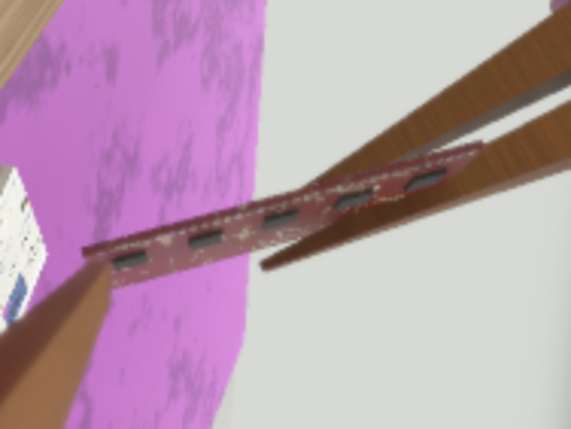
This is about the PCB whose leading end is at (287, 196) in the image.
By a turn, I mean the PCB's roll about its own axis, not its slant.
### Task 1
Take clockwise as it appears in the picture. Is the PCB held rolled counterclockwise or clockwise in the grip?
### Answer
Clockwise

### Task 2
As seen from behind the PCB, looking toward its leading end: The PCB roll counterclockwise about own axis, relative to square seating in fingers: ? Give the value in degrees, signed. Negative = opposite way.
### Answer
11

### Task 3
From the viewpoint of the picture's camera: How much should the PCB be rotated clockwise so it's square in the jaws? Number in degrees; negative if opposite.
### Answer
-11
